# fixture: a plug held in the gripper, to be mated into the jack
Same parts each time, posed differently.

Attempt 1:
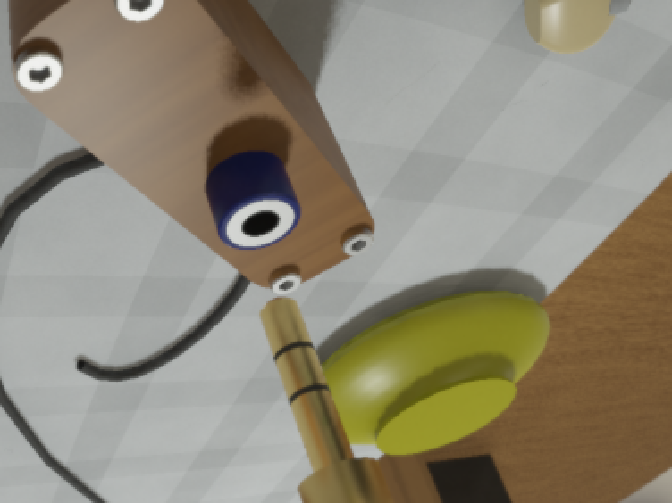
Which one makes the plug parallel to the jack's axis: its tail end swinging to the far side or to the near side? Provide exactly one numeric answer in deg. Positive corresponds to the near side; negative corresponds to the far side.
0.0

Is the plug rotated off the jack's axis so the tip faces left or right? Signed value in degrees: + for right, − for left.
0.0

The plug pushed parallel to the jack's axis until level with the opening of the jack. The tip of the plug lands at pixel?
[249, 226]

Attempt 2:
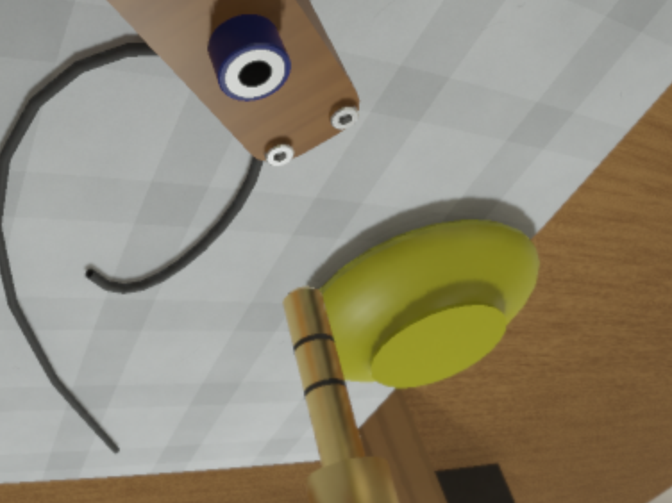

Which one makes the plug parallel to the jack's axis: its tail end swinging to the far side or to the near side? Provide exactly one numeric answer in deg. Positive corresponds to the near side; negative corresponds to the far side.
+2.4

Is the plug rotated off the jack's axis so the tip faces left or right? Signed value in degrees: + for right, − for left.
+5.1

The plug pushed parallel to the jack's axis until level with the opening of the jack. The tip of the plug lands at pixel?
[228, 88]

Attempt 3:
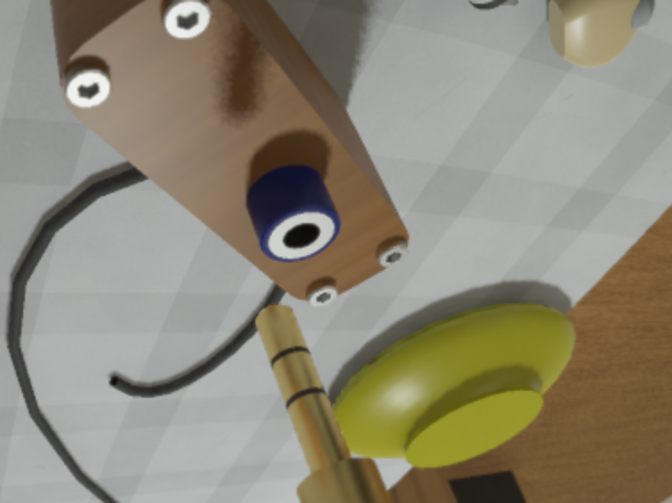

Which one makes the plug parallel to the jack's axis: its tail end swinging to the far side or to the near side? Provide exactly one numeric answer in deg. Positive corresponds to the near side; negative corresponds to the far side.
-0.5

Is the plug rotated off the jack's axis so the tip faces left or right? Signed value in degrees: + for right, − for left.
-1.1

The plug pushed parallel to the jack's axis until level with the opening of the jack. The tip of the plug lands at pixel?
[248, 243]

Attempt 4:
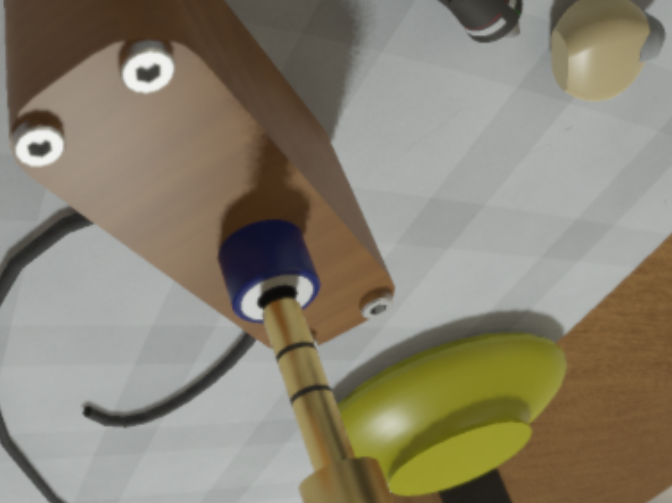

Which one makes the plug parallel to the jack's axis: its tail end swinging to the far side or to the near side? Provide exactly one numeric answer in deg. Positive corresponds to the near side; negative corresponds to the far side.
+0.2

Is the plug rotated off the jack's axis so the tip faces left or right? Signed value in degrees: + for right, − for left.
+0.1

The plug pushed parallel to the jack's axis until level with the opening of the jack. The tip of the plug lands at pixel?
[276, 297]
